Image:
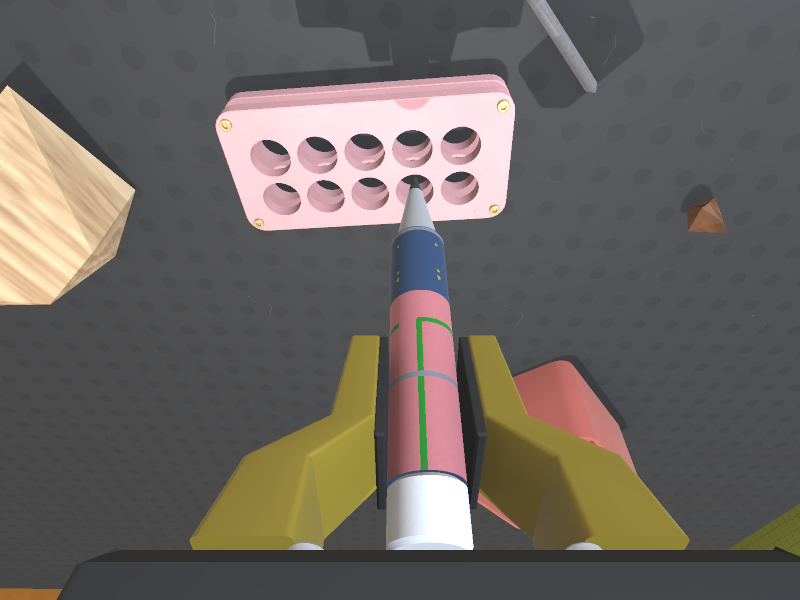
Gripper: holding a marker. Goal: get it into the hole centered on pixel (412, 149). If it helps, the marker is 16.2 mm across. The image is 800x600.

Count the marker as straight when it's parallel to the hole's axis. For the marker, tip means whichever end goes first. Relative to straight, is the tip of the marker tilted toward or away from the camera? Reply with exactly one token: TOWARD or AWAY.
TOWARD
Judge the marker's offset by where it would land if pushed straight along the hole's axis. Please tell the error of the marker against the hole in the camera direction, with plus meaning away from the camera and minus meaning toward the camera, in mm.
-11 mm
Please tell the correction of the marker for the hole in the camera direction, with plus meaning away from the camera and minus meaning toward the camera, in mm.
+11 mm
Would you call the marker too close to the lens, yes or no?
Yes
